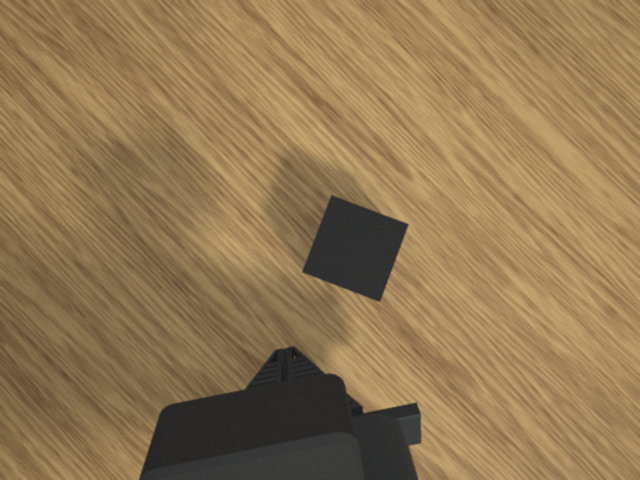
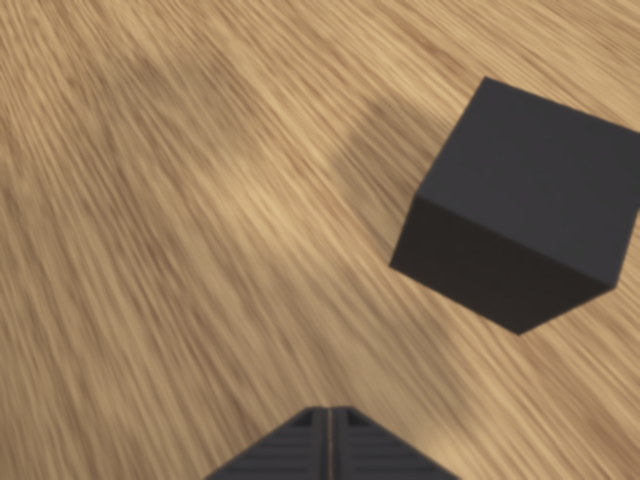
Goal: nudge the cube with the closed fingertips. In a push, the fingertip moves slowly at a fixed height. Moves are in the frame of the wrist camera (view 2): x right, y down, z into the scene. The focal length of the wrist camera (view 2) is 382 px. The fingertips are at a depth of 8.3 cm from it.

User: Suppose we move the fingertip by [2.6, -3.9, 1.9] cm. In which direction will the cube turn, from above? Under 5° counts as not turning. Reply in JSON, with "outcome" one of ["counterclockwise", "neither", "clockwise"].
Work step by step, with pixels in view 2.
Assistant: The push goes from [329, 416] to [424, 236].
In view 2, it goes mostly up.
The center of mass is at [502, 213]. Projected to the push's height, it's at [485, 234].
The push's line passes left of the center of mass.
Pushing up, left of the center of mass, turns it clockwise.
Answer: {"outcome": "clockwise"}
